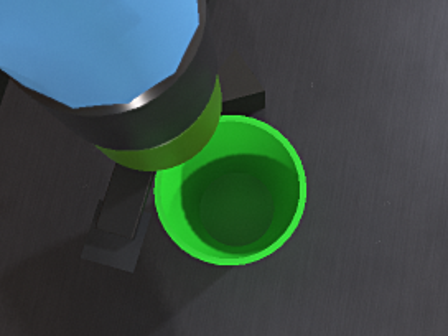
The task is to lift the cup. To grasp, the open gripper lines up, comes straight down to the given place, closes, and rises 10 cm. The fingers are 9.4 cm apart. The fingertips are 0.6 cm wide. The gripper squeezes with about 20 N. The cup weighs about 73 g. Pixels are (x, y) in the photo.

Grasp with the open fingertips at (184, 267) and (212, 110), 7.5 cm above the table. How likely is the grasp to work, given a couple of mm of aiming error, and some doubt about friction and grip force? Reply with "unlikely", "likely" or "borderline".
borderline
